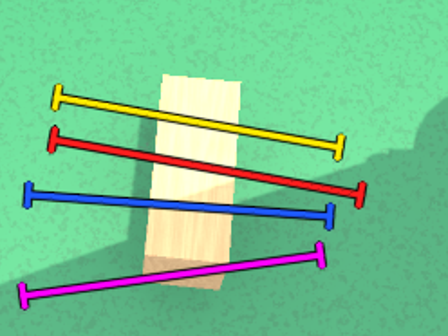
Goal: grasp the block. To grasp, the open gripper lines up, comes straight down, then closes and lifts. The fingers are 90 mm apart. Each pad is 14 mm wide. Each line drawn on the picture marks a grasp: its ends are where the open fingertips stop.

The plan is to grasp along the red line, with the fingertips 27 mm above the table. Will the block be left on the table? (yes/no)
yes
